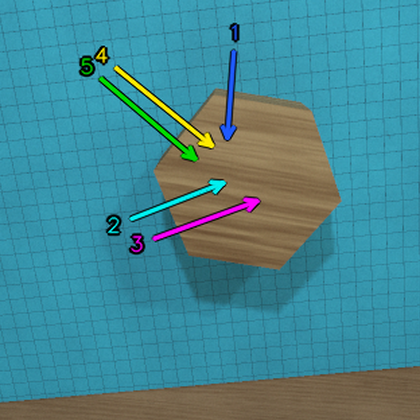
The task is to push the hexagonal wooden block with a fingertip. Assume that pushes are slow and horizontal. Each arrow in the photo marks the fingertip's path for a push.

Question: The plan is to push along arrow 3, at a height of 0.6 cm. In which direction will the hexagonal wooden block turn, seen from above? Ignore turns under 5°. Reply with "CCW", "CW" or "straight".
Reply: CCW
